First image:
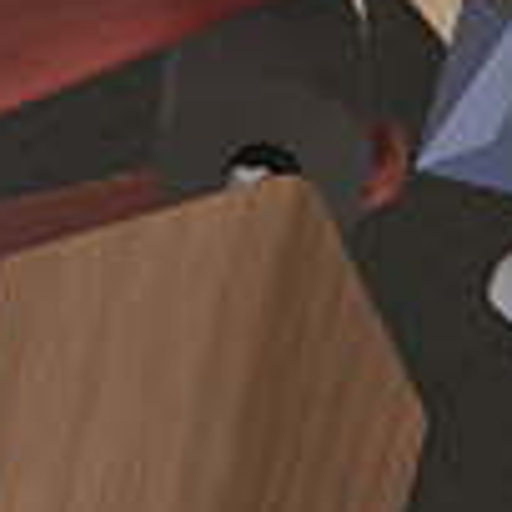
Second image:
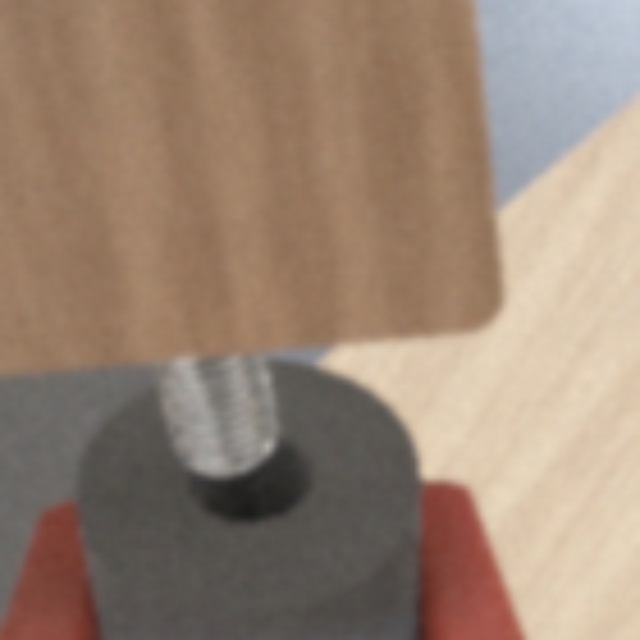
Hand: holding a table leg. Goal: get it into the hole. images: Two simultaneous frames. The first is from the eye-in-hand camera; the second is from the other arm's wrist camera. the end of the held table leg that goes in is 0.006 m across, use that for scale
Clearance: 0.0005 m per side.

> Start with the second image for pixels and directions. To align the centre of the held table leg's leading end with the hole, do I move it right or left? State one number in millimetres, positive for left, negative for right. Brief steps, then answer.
Tip at (226, 436), hole at (250, 474)
Gap along the axis ≈ 3.8 mm
Pushed straight in, it lands at (230, 480)
Its miss has a component of 20.4 px left
Scale that way ≈ 16.9 px/mm
Offset = 20.4 / 16.9 = 1.2 mm
Final answer: -1.2
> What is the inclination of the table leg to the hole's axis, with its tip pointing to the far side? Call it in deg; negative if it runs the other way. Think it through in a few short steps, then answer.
Tip at (226, 436)
20 mm back along its center line: (173, 174)
If it were straight, that would be at (197, 146)
The difference has a component of 23.9 px to the near side
At about 12.05 px/mm, that's 23.9 / 12.05 = 2.0 mm
Its rear end leans asin(2.0 / 20) = 6° that way, so its tip points to the far side
Final answer: 6
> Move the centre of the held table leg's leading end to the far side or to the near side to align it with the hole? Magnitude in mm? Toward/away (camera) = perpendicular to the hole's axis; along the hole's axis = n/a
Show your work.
The second image: tip at (226, 436), hole at (250, 474)
The first image: tip at (254, 191), hole at (264, 176)
Let g be the gap along the axis, d the offset away from the second image's camera, and s the offset to the right in the second image
s ≈ -1.2 mm
In the second image it looks 2.3 mm out along the axis: 0.68 g + 0.74 d + 0.01 s = 2.3
In the first image it looks 1.4 mm out along the axis: 0.57 g - 0.4 d + 0.72 s = 1.4
Solving: g = 3.7 mm, d = -0.3 mm
Final answer: Far side, 0.3 mm
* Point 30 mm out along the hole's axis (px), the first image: (258, 393)
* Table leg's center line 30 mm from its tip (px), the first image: (202, 412)
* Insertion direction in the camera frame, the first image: [-0.02, -0.73, 0.68]
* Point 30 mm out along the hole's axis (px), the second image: (212, 26)
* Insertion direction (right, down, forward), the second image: [-0.05, 0.73, 0.68]
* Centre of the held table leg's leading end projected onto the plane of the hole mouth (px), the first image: (255, 168)
